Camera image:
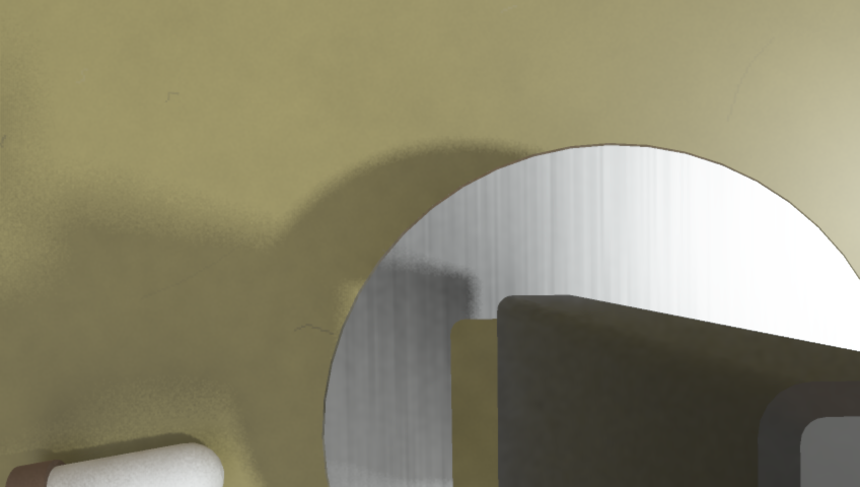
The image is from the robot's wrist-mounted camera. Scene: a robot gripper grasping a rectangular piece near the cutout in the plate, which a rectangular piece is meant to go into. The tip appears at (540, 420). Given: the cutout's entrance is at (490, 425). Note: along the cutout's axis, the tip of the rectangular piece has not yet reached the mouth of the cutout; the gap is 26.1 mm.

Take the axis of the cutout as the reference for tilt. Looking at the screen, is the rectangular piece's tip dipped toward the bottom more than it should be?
Yes
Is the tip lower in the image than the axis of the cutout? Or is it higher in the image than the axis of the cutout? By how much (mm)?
Higher, 6.7 mm
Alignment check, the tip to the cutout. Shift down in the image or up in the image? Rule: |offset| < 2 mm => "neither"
Down
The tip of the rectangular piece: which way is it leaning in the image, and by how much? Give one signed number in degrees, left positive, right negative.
3°
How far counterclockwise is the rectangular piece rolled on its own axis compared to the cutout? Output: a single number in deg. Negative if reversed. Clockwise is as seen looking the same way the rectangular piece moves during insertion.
-1
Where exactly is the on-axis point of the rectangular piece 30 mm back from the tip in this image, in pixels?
(581, 464)
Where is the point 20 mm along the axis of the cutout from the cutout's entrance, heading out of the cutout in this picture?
(496, 457)
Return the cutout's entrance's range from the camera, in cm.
16.9 cm
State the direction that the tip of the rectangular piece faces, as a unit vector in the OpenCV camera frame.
[-0.03, 0.01, 1.00]
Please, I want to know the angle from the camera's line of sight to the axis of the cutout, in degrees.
13°
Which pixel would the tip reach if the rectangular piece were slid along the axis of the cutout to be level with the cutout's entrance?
(525, 384)
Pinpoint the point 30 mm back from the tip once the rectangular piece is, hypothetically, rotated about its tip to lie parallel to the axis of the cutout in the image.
(567, 483)
